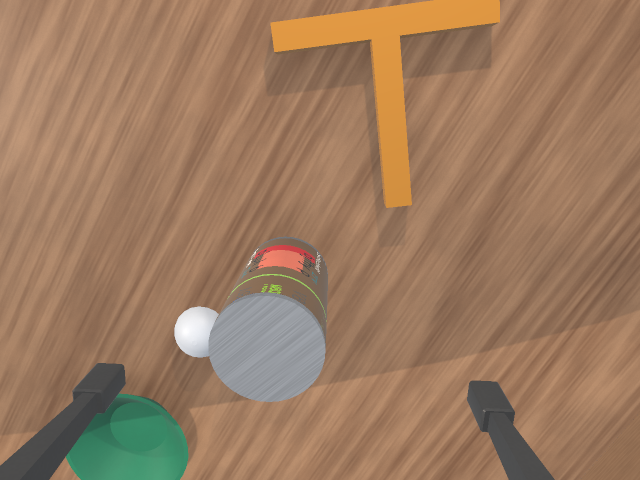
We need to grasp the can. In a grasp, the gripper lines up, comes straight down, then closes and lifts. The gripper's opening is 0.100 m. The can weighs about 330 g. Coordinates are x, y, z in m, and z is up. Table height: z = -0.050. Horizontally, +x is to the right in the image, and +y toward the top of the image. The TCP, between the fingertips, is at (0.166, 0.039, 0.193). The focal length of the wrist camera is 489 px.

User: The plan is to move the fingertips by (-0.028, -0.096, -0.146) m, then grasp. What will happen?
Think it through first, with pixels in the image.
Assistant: Open fingertips: (193, 385) and (350, 393)
Their height above the table: 0.096 m
Way in: clear.
Between the pads: nothing. They close 0.006 m to the side of it.
Answer: The fingers miss it, and close on air.

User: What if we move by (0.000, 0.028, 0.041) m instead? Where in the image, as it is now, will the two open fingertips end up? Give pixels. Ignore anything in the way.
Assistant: (25, 361) and (534, 385)

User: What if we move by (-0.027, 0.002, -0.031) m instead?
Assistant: (87, 322) and (368, 334)
